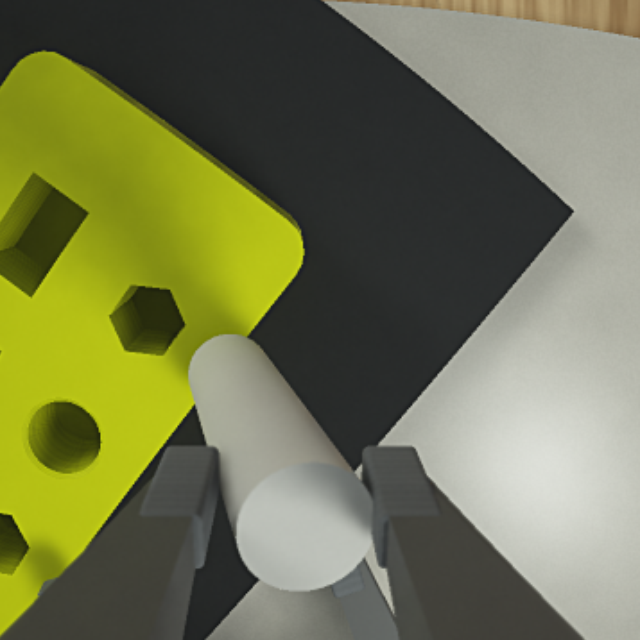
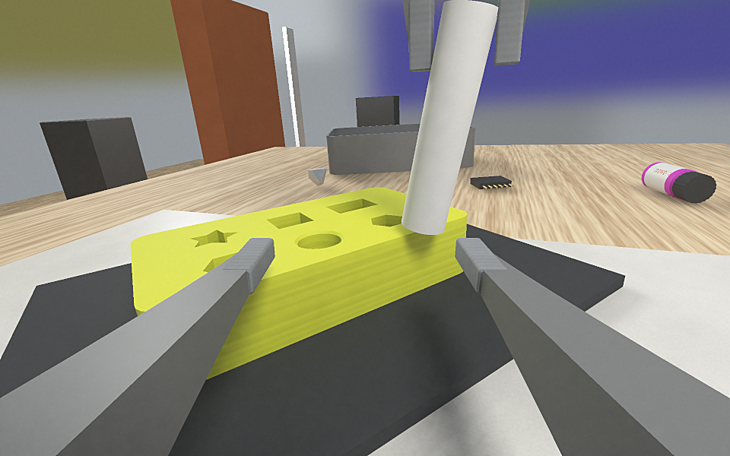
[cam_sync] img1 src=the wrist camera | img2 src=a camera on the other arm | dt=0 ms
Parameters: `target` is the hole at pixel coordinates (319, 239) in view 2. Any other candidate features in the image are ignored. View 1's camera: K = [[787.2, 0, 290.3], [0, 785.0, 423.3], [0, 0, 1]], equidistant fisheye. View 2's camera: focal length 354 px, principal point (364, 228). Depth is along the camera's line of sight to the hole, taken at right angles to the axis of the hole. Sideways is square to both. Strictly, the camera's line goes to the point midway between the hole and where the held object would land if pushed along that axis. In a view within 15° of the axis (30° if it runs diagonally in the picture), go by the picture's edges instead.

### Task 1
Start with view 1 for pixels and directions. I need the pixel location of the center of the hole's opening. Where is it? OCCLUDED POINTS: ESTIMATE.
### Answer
(62, 439)

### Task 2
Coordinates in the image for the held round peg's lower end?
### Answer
(229, 374)

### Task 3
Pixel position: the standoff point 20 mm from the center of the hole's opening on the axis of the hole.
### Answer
(37, 471)

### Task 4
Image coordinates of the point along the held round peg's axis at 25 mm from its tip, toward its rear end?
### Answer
(245, 406)

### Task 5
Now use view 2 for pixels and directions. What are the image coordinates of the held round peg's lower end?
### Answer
(422, 225)

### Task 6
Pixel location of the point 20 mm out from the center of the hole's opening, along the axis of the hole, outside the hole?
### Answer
(314, 192)

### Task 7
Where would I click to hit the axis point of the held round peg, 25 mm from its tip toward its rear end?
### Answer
(435, 166)

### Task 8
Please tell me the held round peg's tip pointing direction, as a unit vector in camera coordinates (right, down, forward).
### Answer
[-0.14, 0.91, 0.40]

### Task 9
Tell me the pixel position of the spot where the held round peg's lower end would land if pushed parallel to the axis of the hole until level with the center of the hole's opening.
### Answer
(422, 231)

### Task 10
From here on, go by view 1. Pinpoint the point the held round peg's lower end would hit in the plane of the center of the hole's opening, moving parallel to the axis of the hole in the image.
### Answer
(230, 370)

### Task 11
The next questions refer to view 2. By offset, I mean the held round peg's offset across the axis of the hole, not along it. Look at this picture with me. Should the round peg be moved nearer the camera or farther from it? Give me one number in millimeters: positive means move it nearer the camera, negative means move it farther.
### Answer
+2.4 mm

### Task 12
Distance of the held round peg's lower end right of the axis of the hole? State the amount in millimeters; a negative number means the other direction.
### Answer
43.0

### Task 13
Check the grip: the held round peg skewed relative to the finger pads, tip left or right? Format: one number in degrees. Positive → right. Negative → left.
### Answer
-11

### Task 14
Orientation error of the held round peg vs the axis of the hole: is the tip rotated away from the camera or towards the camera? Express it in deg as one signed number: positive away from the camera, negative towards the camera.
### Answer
4

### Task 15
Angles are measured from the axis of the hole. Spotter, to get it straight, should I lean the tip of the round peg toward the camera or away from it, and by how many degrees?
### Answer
Toward the camera, 4°
